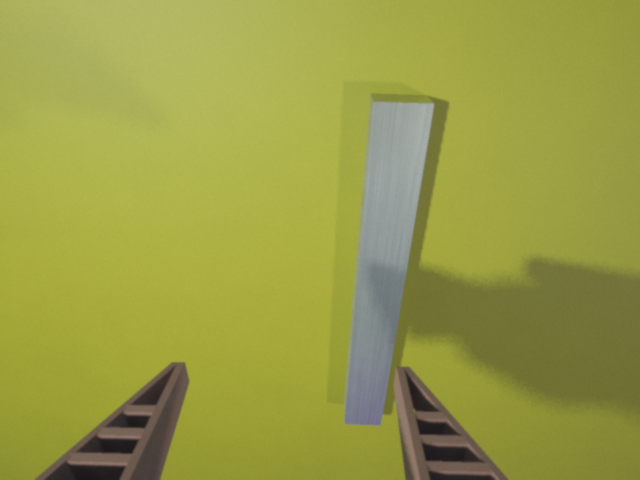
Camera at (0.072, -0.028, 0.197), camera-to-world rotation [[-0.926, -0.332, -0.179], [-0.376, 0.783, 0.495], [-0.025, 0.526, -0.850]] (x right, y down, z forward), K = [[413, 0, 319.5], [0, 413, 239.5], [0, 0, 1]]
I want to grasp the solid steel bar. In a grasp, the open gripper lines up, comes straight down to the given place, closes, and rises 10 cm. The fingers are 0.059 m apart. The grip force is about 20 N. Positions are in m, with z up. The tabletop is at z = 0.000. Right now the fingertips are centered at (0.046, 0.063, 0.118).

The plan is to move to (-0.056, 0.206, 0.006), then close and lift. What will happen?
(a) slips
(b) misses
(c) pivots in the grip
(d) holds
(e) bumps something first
c

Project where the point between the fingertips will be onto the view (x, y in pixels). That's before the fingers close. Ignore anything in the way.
(367, 411)

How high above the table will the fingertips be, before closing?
0.006 m

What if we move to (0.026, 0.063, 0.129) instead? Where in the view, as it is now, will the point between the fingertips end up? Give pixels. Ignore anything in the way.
(355, 427)

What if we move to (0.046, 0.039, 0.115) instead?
(322, 310)

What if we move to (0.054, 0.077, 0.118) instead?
(246, 396)

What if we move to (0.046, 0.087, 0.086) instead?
(275, 346)

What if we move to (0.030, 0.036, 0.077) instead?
(370, 243)

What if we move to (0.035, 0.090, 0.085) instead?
(299, 357)

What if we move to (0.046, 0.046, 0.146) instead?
(306, 435)

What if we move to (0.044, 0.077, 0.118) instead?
(280, 404)
